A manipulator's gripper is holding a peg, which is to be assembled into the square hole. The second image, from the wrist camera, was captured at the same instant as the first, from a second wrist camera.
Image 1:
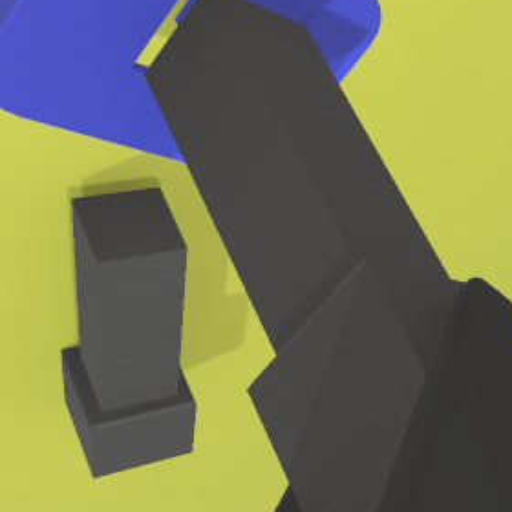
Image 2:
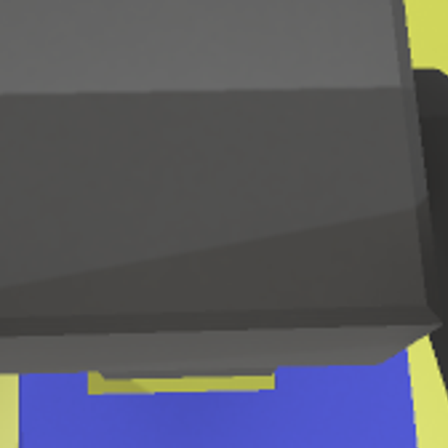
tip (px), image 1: (226, 49)
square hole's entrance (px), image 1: (226, 40)
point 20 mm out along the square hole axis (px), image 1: (266, 118)
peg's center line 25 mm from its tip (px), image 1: (278, 148)
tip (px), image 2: (183, 292)
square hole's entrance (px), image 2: (176, 295)
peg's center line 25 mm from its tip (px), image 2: (182, 262)
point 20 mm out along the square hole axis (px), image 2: (174, 272)
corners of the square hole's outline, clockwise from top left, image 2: (83, 207), (262, 200), (276, 389), (87, 394)
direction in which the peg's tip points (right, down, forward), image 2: [0.09, 0.37, 0.93]
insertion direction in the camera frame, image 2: [0.09, 0.36, 0.93]
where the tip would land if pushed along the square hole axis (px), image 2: (183, 294)
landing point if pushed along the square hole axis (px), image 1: (223, 44)
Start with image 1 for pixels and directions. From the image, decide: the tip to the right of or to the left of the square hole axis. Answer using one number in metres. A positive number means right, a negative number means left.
-0.0007
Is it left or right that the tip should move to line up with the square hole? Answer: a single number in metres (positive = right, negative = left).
0.0007
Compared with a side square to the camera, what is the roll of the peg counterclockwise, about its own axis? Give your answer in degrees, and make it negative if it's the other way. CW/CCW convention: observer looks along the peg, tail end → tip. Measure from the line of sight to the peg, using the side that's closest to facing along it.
36
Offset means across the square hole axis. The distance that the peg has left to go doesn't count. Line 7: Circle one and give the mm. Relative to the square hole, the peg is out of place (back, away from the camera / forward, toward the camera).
Back, away from the camera, 0.6 mm
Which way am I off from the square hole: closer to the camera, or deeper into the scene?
Deeper into the scene.
